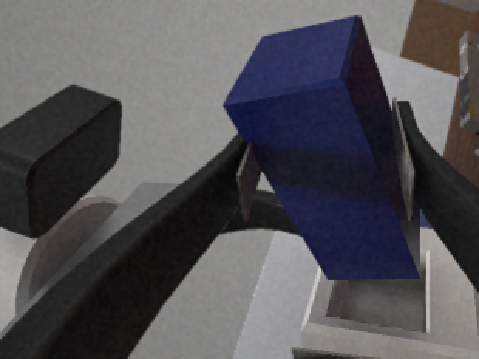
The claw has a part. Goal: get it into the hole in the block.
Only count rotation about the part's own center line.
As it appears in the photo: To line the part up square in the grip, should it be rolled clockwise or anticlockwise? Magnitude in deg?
8.8° anticlockwise
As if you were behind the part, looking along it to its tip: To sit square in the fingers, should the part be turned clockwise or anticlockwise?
anticlockwise
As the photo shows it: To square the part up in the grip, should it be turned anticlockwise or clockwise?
anticlockwise
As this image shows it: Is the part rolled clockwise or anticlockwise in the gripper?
clockwise
